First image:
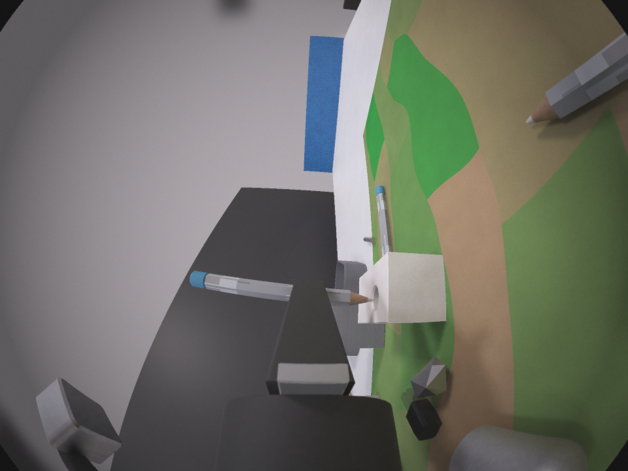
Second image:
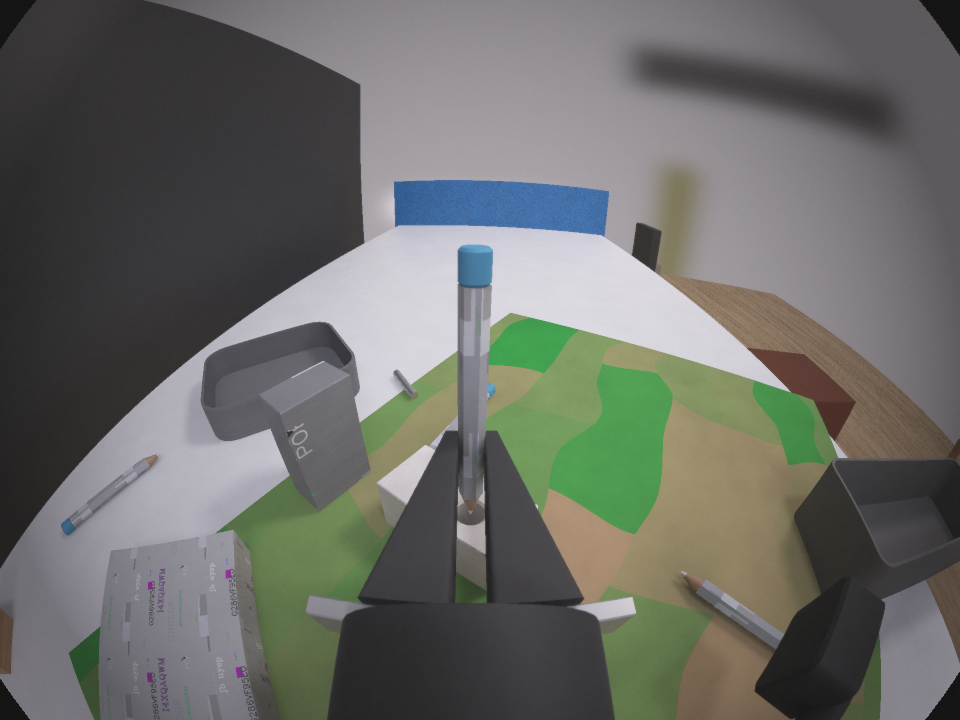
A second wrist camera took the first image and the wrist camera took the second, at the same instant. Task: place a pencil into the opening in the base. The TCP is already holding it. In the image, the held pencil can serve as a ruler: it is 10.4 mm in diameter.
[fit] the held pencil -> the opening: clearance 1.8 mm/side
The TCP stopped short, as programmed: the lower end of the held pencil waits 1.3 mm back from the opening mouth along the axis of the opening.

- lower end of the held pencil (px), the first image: [373, 300]
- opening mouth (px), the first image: [374, 298]
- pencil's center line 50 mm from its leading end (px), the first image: [290, 293]
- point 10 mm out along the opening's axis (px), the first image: [358, 297]
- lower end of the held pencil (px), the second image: [470, 513]
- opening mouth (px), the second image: [470, 512]
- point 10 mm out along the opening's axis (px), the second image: [470, 499]
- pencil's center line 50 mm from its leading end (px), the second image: [471, 429]
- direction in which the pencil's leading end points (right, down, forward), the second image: [-0.02, 0.88, 0.47]
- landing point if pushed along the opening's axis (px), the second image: [470, 514]
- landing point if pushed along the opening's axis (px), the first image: [375, 300]
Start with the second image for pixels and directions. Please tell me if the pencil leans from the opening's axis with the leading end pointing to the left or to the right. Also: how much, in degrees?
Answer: 0°
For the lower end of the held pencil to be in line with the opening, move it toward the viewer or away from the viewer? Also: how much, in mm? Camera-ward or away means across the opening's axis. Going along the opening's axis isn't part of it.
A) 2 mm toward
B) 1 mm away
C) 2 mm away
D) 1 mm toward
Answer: C
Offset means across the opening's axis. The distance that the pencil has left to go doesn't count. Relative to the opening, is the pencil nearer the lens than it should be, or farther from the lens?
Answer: Nearer
